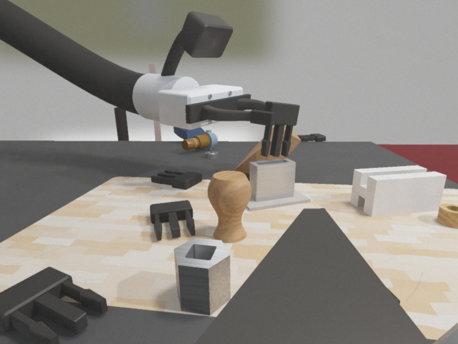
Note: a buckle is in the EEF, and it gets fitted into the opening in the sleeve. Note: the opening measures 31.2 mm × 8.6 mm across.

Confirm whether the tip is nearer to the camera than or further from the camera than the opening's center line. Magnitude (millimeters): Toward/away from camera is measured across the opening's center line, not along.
Can't tell exactly from this view: somewhere between 7 mm nearer and 8 mm further. I'd look again from closer, or from another side.
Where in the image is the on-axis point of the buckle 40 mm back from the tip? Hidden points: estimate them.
(281, 112)
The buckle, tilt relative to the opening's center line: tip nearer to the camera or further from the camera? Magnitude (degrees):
Nearer, 2°
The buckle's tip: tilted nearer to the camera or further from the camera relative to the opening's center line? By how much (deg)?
Nearer, 2°
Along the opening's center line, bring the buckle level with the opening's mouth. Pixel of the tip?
(274, 160)
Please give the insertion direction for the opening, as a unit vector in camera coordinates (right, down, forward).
[0.01, 0.96, 0.29]
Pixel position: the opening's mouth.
(272, 162)
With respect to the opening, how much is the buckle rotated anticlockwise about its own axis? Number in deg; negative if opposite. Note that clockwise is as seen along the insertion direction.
11
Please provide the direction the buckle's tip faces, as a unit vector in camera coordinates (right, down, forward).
[-0.12, 0.96, 0.27]
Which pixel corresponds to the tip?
(274, 155)
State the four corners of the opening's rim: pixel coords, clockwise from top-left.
(255, 162), (285, 159), (289, 161), (259, 165)
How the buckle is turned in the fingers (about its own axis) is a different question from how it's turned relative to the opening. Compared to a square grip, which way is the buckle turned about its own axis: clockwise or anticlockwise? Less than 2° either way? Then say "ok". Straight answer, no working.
Clockwise
